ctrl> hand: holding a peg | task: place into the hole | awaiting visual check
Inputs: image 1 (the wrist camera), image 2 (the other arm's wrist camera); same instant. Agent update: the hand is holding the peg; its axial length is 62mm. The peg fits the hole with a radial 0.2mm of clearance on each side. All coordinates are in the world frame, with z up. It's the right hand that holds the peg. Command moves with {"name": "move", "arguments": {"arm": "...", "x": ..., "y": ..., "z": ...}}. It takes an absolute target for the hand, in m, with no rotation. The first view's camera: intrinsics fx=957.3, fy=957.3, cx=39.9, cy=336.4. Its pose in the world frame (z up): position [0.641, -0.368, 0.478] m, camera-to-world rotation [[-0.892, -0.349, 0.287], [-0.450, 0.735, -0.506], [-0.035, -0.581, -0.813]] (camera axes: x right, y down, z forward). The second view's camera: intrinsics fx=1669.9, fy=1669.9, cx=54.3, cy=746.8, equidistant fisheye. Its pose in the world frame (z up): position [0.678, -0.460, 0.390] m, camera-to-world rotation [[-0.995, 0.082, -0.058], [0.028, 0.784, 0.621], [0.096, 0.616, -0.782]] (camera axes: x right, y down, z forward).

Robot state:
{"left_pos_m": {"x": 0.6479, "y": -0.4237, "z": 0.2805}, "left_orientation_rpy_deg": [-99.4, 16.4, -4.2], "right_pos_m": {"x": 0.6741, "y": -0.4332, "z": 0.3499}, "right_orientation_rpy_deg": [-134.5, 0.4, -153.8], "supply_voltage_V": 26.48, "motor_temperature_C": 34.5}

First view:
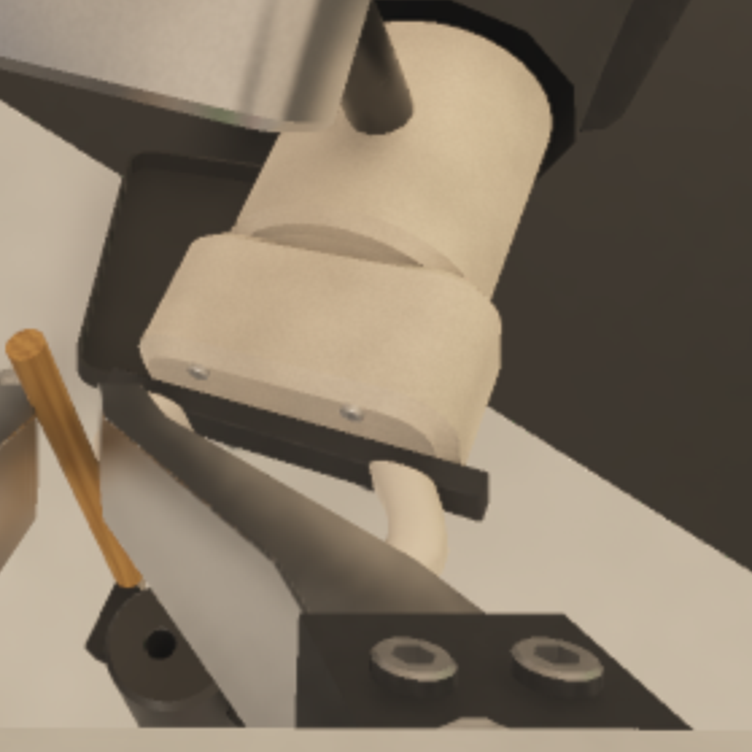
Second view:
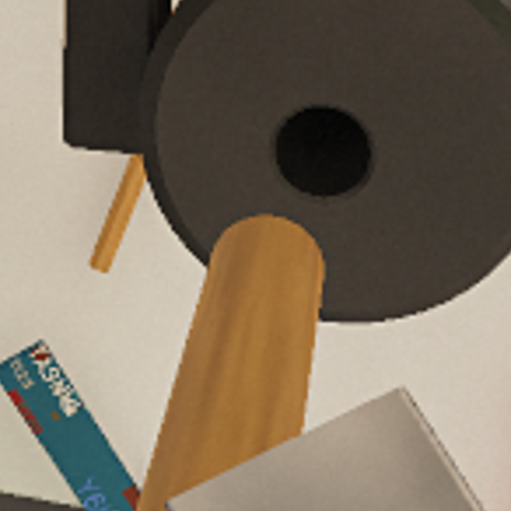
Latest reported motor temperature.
34.5 C

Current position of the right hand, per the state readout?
{"x": 0.6741, "y": -0.4332, "z": 0.3499}

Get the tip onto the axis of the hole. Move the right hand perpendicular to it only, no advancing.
{"name": "move", "arguments": {"arm": "right", "x": 0.6726, "y": -0.4316, "z": 0.3504}}
